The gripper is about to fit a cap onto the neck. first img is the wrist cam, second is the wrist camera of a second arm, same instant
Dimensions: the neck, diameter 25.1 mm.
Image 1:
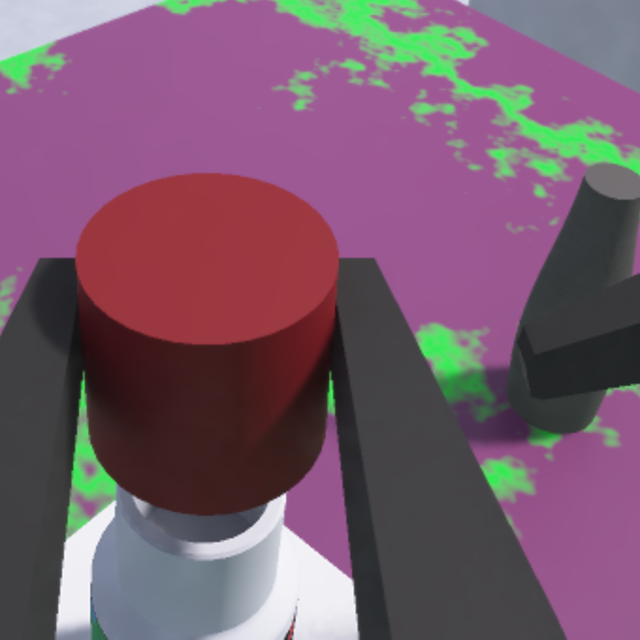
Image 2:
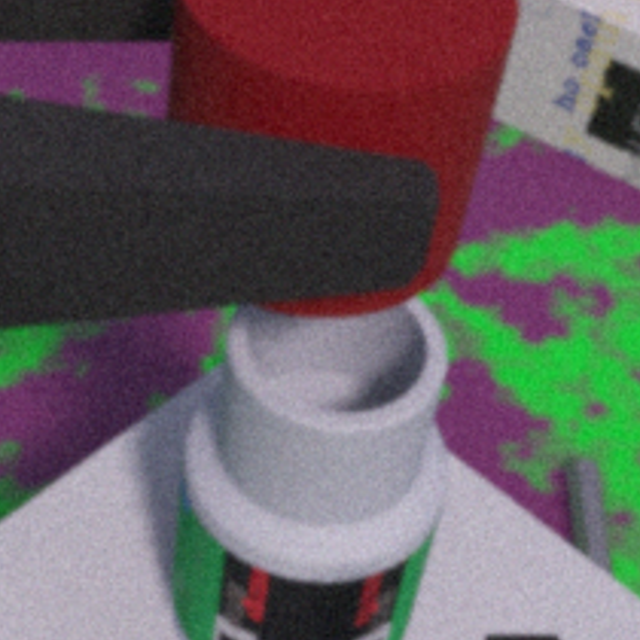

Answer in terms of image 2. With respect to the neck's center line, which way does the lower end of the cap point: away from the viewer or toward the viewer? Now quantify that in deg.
3 deg toward

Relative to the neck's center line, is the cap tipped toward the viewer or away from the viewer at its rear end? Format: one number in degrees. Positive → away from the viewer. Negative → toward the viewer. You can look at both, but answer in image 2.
3

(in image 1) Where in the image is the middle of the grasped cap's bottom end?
x=207, y=417

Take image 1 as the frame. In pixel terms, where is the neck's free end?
x=201, y=481

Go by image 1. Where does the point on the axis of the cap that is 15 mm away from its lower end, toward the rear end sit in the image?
x=207, y=333

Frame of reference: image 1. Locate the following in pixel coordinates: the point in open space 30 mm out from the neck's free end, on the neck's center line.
x=211, y=333

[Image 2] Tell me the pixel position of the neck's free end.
x=337, y=342

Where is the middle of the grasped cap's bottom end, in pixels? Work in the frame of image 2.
x=307, y=212

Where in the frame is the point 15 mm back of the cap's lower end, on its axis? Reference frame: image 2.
x=328, y=99

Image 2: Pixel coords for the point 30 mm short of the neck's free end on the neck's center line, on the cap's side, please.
x=373, y=146

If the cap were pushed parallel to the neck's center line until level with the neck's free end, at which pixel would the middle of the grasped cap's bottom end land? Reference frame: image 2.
x=288, y=338

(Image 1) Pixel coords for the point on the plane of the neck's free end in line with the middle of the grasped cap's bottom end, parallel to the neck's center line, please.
x=200, y=513
